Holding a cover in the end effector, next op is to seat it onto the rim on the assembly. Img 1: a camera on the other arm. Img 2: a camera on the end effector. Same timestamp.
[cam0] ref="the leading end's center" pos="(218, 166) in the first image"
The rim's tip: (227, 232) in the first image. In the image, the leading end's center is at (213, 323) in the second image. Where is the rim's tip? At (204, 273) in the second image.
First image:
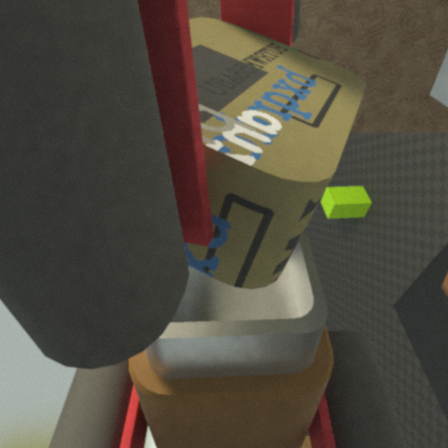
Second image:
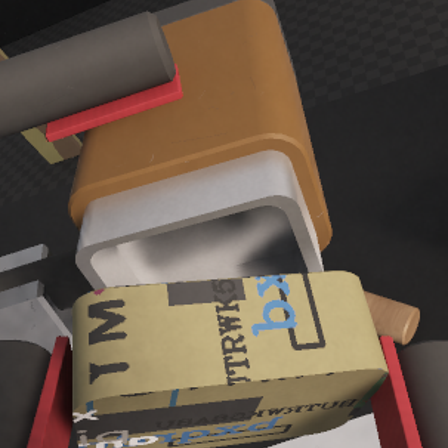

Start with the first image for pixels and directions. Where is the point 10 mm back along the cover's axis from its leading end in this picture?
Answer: (237, 101)
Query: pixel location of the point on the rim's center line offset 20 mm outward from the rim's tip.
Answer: (229, 117)
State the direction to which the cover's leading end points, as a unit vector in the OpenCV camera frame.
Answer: [-0.26, 0.74, 0.62]
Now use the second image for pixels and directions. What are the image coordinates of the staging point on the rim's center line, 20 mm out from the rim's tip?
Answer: (205, 383)
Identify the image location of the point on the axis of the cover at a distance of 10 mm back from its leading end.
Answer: (223, 390)
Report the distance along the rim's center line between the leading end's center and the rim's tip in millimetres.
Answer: 11 mm
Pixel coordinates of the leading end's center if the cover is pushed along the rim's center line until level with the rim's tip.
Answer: (212, 265)
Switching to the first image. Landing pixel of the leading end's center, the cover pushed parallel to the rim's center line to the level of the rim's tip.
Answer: (219, 224)
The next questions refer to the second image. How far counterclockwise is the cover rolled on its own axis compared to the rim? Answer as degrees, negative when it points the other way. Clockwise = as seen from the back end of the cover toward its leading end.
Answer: -25.3
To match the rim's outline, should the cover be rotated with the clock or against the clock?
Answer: against
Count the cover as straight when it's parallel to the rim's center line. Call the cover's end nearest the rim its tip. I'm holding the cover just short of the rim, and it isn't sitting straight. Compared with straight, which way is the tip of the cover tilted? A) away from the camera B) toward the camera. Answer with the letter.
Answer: B
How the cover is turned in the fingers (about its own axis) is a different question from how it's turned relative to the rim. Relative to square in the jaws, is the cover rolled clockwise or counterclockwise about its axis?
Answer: Clockwise
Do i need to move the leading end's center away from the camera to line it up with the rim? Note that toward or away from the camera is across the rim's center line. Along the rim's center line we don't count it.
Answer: Yes
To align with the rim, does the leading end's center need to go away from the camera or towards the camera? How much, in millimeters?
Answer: 2 mm away
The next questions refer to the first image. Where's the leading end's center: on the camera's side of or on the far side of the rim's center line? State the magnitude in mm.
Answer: 2 mm to the far side
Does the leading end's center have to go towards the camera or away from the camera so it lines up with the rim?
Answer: Towards
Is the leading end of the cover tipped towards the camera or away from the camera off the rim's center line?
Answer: Towards
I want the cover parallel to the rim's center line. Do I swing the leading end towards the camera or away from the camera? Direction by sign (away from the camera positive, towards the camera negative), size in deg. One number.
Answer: 2.8
